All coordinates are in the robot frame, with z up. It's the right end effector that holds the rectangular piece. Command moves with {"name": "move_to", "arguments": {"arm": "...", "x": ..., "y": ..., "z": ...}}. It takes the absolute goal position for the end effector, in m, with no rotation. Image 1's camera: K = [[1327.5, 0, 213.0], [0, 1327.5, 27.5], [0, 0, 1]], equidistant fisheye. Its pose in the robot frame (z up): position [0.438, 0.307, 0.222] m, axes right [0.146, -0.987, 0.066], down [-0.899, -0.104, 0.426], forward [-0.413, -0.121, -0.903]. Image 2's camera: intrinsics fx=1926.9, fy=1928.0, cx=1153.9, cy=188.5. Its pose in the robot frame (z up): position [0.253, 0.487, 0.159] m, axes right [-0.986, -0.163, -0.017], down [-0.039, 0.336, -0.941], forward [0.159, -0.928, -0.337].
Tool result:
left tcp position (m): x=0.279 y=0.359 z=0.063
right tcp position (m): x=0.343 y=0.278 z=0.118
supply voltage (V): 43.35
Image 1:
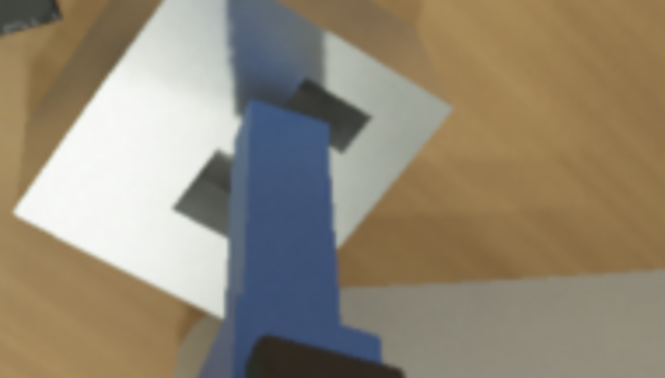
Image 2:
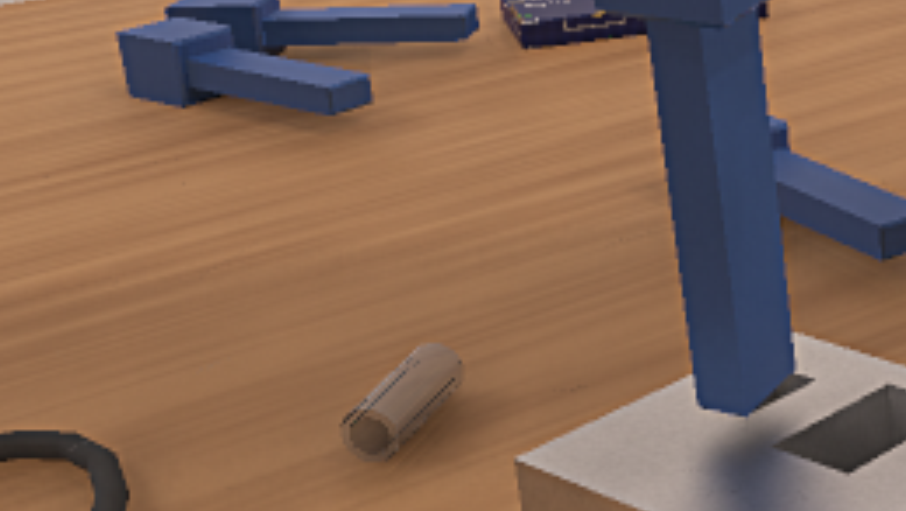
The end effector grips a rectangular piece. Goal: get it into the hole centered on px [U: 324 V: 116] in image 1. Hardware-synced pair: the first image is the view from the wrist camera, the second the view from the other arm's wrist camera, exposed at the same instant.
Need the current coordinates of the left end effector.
x=0.279 y=0.359 z=0.063
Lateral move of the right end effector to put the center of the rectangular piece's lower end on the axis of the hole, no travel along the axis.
{"name": "move_to", "arguments": {"arm": "right", "x": 0.344, "y": 0.271, "z": 0.118}}
